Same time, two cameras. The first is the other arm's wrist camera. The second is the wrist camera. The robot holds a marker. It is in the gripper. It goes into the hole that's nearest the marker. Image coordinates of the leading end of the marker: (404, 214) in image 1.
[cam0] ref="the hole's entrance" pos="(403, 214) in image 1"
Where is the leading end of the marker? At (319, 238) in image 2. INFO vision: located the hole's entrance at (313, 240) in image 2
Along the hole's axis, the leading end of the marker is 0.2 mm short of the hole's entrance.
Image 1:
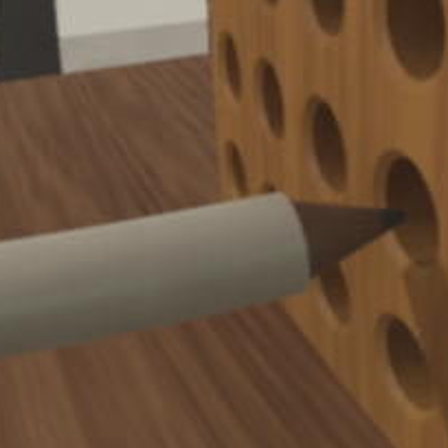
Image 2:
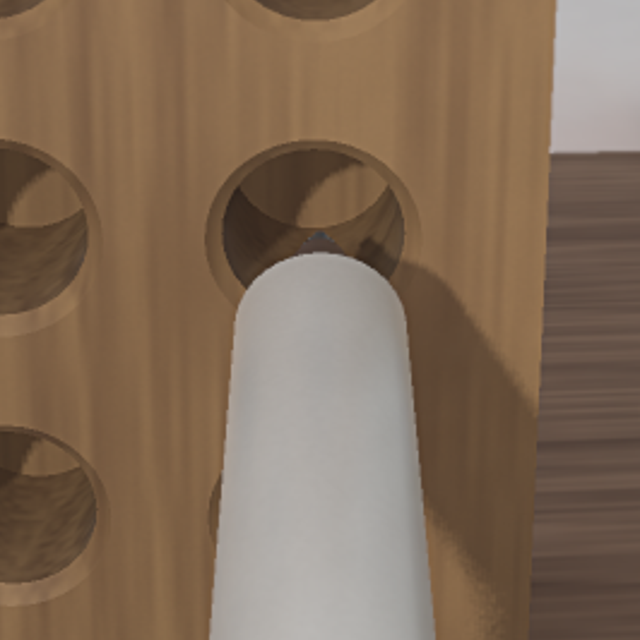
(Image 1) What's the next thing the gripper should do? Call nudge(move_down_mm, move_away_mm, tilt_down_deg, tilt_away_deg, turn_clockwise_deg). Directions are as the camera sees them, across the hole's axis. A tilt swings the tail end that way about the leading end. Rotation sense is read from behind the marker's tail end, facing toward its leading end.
nudge(-0.1, 0.9, 0, 0, 0)
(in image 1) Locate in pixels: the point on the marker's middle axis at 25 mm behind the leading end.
(284, 244)
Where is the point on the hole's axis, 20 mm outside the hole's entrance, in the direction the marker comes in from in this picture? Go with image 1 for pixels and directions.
(308, 237)
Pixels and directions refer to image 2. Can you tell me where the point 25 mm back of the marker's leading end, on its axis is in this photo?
(320, 335)
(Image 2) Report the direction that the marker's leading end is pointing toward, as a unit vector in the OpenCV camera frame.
[0.00, -0.31, 0.95]
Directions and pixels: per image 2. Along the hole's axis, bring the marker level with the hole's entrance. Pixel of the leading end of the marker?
(319, 237)
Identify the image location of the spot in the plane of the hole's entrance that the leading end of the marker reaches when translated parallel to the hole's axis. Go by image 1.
(405, 214)
